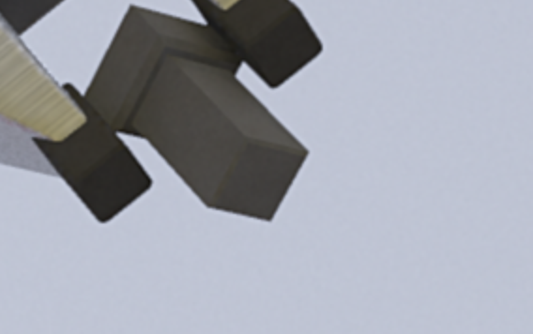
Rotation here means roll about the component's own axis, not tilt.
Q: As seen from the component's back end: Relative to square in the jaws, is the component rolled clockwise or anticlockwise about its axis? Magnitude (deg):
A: Clockwise, 31°

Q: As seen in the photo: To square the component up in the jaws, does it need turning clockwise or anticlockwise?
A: Clockwise
